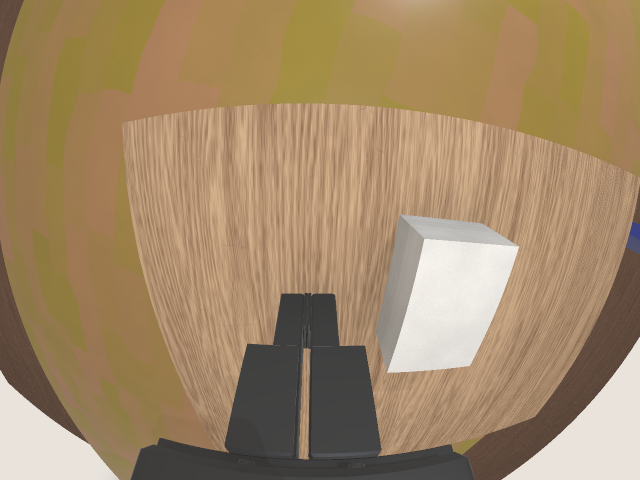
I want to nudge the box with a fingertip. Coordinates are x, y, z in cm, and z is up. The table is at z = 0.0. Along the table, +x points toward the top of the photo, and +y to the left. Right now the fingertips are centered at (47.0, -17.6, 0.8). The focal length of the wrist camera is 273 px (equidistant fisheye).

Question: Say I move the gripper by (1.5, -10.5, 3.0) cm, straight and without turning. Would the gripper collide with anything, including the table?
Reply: Yes
